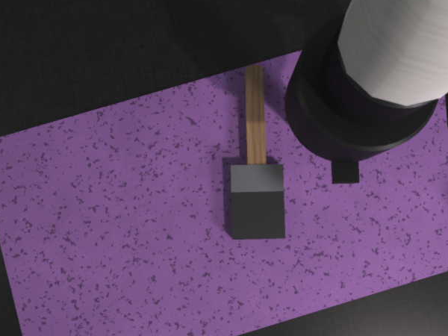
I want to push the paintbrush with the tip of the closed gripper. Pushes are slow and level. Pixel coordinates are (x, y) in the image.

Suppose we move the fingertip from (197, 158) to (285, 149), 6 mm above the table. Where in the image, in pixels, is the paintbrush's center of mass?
(256, 169)

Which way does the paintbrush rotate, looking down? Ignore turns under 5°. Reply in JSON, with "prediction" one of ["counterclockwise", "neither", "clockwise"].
{"prediction": "clockwise"}
